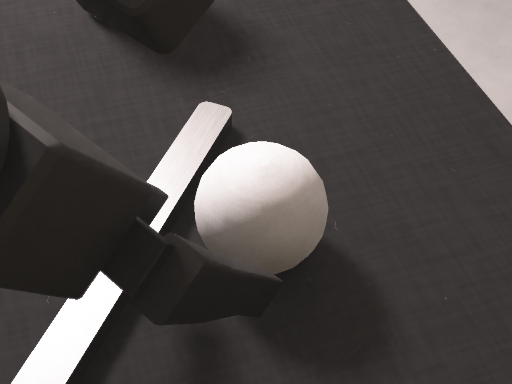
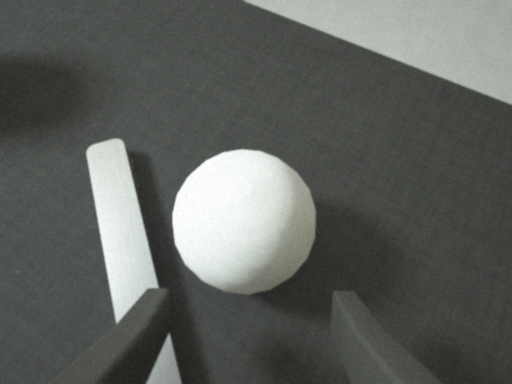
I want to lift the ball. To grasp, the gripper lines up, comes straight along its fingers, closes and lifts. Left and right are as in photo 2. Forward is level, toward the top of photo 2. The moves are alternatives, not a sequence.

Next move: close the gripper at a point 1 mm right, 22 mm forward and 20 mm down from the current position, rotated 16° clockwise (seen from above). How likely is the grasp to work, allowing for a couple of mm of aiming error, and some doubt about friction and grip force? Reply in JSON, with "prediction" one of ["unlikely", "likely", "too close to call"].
{"prediction": "unlikely"}

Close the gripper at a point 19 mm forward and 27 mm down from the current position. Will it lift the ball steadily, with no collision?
No.
